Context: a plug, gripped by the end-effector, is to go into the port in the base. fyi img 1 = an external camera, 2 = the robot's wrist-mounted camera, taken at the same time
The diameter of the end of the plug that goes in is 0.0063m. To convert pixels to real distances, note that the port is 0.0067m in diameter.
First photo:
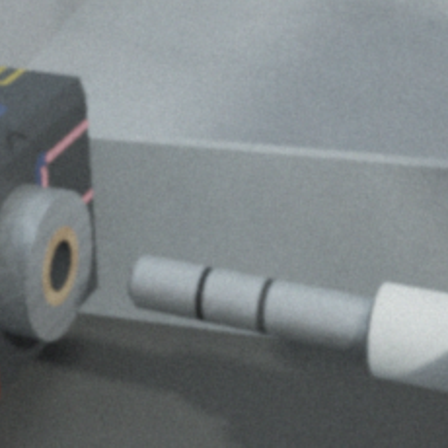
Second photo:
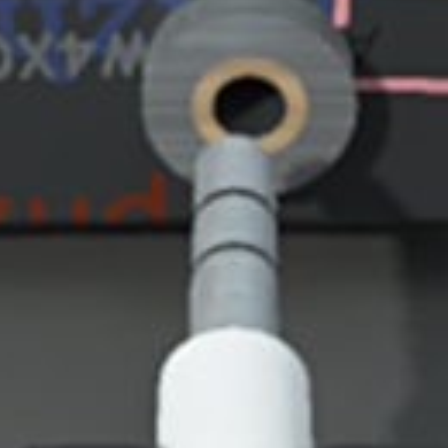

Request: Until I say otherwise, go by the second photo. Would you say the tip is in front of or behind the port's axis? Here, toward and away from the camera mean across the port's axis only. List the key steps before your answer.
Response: The second photo: tip at [234, 162], port at [249, 107]
The first photo: tip at [134, 280], port at [60, 265]
Let g be the gap along the axis, d the offset away from the second photo's camera, and s the offset to the right in the second photo
s ≈ -1.3 mm
In the second photo it looks 4.6 mm out along the axis: 0.5 g + 0.87 d + 0.01 s = 4.6
In the first photo it looks 9.1 mm out along the axis: 0.91 g + 0.22 d + 0.35 s = 9.1
Solving: g = 10.7 mm, d = -0.9 mm
So: In front
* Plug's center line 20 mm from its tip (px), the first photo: [294, 312]
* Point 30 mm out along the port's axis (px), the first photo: [292, 311]
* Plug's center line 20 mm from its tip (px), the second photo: [234, 304]
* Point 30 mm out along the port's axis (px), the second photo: [252, 307]
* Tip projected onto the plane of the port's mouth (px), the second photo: [234, 99]
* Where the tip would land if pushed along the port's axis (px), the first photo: [55, 264]
